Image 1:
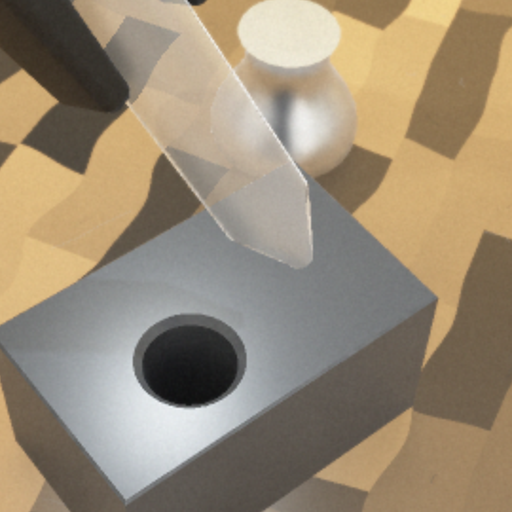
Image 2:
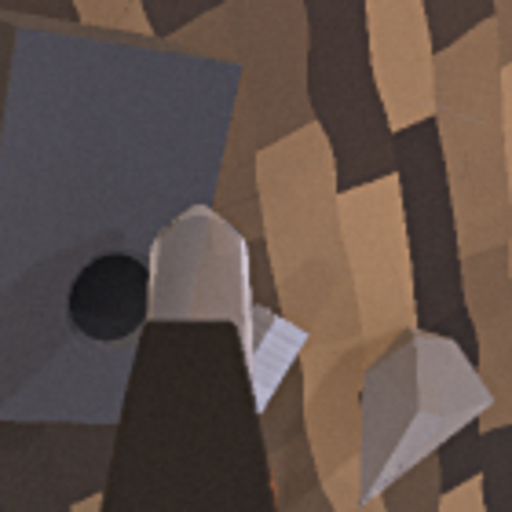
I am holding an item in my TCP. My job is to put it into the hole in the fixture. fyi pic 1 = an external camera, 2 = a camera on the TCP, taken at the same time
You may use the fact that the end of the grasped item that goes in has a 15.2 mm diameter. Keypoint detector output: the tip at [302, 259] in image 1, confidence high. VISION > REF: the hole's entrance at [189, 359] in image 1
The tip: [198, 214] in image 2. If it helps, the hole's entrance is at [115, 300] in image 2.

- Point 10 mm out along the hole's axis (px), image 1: [188, 326]
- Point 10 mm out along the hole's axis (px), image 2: [137, 318]
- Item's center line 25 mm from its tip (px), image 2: [198, 298]
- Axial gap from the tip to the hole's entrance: 16.5 mm
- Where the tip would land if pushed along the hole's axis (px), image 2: [158, 191]
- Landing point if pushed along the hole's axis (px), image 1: [297, 317]

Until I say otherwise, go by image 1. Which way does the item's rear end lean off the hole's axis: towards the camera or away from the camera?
Away

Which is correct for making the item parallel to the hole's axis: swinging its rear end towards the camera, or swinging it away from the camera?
Towards

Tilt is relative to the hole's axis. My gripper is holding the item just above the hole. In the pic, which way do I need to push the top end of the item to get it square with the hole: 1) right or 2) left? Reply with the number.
1

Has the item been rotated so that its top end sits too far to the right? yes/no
no

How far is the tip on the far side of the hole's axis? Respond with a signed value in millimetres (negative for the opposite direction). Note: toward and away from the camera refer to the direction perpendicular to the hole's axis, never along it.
9.5
